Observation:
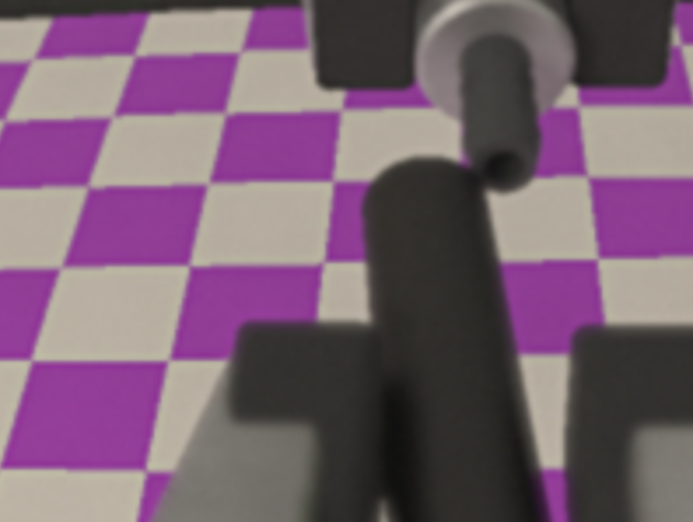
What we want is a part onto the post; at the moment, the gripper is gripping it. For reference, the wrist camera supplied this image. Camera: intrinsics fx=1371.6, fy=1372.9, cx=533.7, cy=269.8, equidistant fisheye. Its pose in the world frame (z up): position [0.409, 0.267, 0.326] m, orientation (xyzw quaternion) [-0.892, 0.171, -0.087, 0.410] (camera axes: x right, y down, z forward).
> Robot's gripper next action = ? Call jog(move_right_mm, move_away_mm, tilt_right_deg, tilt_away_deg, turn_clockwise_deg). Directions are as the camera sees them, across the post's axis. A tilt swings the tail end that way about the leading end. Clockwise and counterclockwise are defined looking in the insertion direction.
jog(6.2, -2.8, -4, 0, 0)

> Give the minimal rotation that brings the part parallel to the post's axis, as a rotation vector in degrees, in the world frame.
[0, 0, -4]

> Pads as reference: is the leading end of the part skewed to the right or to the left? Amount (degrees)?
left, 7 deg

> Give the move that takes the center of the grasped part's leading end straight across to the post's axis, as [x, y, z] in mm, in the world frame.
[5.8, -1.9, 3.0]

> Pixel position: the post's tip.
(504, 167)

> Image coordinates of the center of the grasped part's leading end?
(424, 205)

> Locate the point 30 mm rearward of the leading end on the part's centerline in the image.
(465, 505)

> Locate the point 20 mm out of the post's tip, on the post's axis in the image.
(520, 347)

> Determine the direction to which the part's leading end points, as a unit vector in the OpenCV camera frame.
[-0.14, -0.64, 0.76]

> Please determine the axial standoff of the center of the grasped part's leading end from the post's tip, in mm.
0.5 mm

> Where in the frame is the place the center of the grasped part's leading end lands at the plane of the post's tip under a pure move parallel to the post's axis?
(424, 201)

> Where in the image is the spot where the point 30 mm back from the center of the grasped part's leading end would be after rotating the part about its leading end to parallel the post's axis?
(429, 505)
